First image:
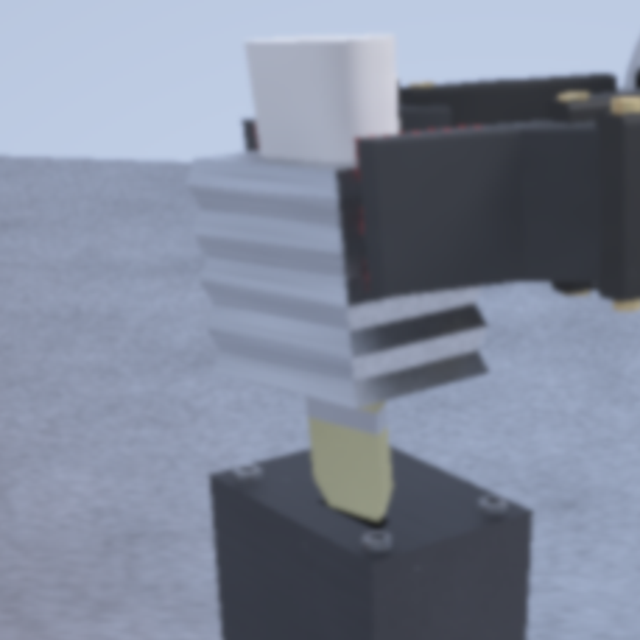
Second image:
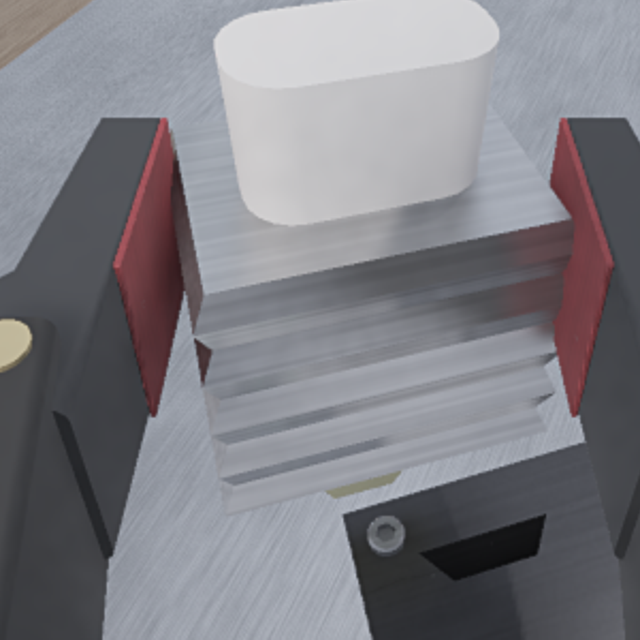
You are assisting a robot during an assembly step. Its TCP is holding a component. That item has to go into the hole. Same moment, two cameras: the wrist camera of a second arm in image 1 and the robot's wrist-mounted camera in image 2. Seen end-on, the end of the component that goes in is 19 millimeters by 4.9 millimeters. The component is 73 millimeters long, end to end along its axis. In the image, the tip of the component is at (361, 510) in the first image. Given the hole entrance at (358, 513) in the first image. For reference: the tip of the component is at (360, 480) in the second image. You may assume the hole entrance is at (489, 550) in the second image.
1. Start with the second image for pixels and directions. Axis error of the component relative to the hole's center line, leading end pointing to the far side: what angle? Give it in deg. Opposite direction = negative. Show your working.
Leading end at (360, 480)
50 mm back along its center line: (359, 222)
If it were straight, that would be at (311, 234)
The difference has a component of 8.9 px to the far side
At about 6.45 px/mm, that's 8.9 / 6.45 = 1.4 mm
Its upper end leans asin(1.4 / 50) = 2° that way, so its leading end points to the near side
Answer: -2
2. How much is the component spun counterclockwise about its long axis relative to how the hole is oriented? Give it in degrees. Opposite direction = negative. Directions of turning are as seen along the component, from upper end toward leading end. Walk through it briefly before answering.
Across its leading end, its midline runs from (317, 492) to (401, 469)
Matched to the hole, that would run from (317, 490) to (402, 471)
So it's rolled about 2° counterclockwise
Answer: 2
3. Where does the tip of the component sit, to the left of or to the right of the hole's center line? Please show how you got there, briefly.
Leading end at (360, 480), hole at (489, 550)
Gap along the axis ≈ 8.4 mm
Pushed straight in, it lands at (366, 510)
Its miss has a component of 118.1 px left
Scale that way ≈ 6.82 px/mm
Offset = 118.1 / 6.82 = 17.3 mm
Answer: Left
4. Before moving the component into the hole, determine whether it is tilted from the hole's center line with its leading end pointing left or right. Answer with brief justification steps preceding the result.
Leading end at (360, 480)
50 mm back along its center line: (359, 222)
If it were straight, that would be at (311, 234)
The difference has a component of 47.7 px right
At about 9.16 px/mm, that's 47.7 / 9.16 = 5.2 mm
Its upper end leans asin(5.2 / 50) = 6° that way, so its leading end points left
Answer: Left
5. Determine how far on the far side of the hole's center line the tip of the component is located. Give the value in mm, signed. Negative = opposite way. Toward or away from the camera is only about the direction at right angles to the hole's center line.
7.8
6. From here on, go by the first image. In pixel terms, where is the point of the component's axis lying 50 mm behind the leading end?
(333, 205)
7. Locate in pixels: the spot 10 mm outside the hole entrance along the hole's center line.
(357, 462)
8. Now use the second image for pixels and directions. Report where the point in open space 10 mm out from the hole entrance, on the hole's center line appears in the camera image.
(488, 514)
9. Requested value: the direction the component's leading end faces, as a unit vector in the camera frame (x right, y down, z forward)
[0.00, 0.80, 0.60]
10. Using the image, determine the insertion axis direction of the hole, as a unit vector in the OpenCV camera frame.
[0.10, 0.78, 0.62]
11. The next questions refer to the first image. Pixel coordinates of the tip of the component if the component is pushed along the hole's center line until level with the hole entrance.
(362, 554)
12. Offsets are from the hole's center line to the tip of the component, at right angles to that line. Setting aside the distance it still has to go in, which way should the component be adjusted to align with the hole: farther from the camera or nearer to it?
Farther
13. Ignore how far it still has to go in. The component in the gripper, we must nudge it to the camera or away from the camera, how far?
Away from the camera, 19.0 mm.
